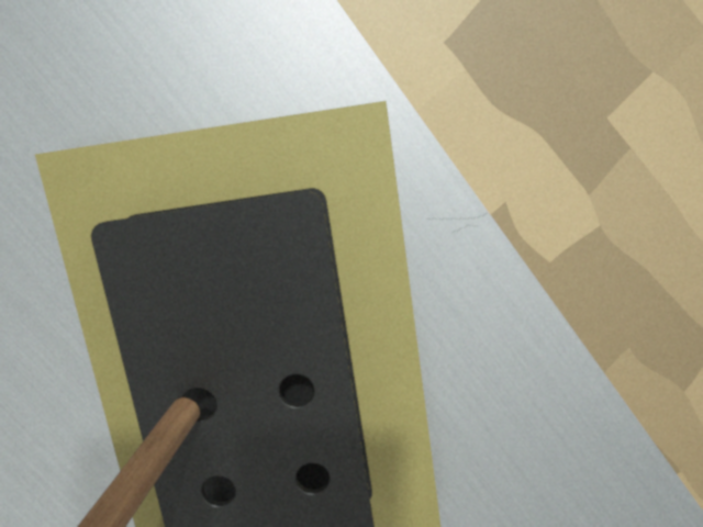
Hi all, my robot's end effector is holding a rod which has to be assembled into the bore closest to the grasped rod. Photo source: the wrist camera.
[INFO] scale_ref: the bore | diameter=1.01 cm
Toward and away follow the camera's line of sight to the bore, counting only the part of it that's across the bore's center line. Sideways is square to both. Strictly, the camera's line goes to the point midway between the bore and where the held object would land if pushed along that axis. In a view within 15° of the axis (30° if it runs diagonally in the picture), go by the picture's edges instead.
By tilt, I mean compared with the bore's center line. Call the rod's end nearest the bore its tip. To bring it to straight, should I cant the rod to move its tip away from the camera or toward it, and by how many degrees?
Tip away from the camera, 8°
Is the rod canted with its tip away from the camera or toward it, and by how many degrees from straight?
Tip toward the camera, 8°
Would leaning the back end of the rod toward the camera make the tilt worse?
No
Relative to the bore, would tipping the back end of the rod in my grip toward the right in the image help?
Yes
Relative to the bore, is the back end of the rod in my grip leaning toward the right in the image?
No
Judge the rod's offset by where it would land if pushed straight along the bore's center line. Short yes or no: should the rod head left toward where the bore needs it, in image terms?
No
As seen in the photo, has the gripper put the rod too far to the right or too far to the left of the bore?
It has put it too far to the left.
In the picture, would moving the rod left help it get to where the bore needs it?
No
